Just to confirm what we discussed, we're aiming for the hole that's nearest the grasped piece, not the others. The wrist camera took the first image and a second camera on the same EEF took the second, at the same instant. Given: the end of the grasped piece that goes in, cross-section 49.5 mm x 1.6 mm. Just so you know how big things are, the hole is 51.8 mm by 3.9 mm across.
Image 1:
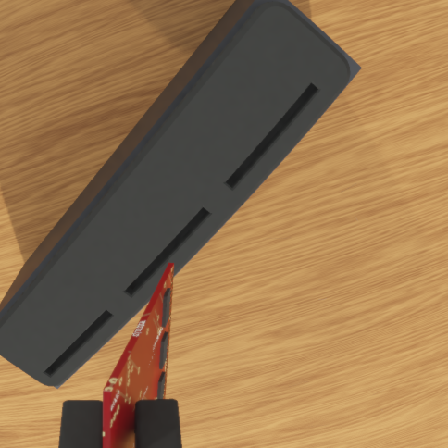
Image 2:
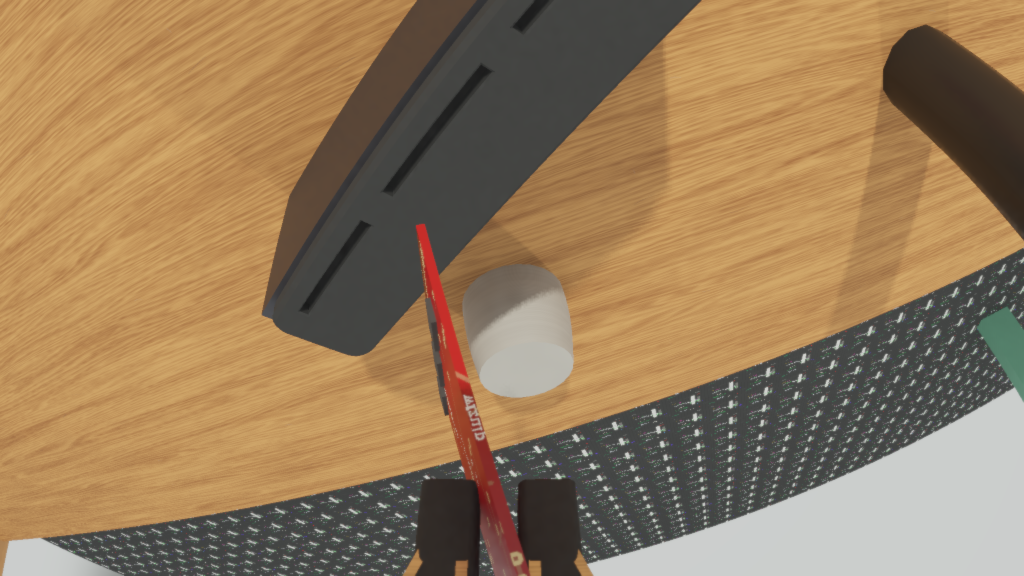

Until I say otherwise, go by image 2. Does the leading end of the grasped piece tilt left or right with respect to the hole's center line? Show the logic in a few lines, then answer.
Leading end at (430, 306)
50 mm back along its center line: (495, 533)
If it were straight, that would be at (448, 535)
The difference has a component of 47.3 px right
At about 6.03 px/mm, that's 47.3 / 6.03 = 7.8 mm
Its rear end leans asin(7.8 / 50) = 9° that way, so its leading end points left
Answer: left

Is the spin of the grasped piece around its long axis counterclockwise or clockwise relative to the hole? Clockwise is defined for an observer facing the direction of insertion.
counterclockwise

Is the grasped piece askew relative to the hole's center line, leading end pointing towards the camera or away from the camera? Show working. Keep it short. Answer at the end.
If it were straight, the grasped piece would be seen about 48° from end-on
It's seen about 53° from end-on
Its rear end leans 53 - 48 = 5° away from the camera, so its leading end points towards the camera
Answer: towards

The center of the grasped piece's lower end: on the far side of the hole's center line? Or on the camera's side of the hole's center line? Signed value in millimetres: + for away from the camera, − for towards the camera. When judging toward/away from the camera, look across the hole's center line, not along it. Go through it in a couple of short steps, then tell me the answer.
Image 2: leading end at (430, 306), hole at (433, 135)
Image 1: leading end at (167, 335), hole at (165, 254)
Let g be the gap along the axis, d the offset away from image 2's camera, and s the offset to the right in image 2
s ≈ -3.0 mm
In image 2 it looks 35.7 mm out along the axis: 0.51 g + 0.86 d + 0.02 s = 35.7
In image 1 it looks 25.1 mm out along the axis: 0.46 g - 0.89 d + 0.01 s = 25.1
Solving: g = 62.9 mm, d = 4.3 mm
Answer: 4.3
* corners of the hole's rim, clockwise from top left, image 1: (202, 207), (210, 213), (131, 296), (124, 291)
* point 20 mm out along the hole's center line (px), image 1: (163, 278)
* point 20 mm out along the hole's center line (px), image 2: (435, 173)
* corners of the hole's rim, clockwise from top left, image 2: (481, 65), (492, 72), (392, 197), (382, 192)
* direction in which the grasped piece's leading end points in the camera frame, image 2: [-0.29, -0.76, 0.59]
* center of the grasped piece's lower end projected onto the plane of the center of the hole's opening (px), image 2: (423, 148)
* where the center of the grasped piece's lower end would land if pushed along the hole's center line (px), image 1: (173, 245)
